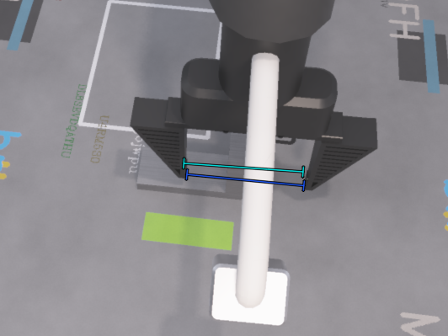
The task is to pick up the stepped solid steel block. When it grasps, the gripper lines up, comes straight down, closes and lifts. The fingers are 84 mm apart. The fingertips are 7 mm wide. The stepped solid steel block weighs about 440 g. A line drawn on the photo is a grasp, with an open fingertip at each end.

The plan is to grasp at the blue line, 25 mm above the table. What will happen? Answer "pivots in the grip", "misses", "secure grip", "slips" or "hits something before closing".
secure grip
